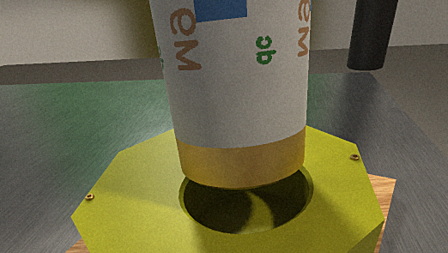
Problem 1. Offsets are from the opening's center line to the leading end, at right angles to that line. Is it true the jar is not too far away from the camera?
No
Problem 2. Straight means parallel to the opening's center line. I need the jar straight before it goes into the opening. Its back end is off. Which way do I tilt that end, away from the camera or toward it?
Toward the camera.
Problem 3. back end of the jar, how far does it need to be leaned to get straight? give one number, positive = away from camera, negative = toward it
-10°
